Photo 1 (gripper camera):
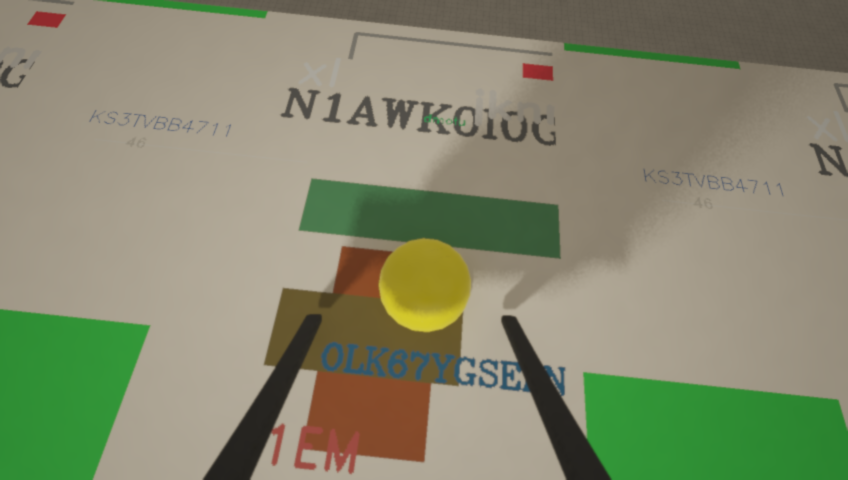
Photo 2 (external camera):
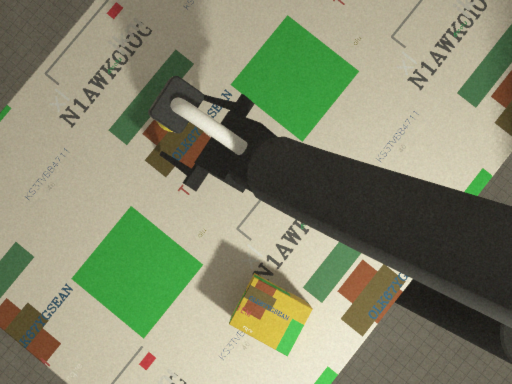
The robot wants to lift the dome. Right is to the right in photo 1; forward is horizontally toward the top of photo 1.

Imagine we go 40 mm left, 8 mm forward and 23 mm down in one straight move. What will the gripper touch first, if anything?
The table
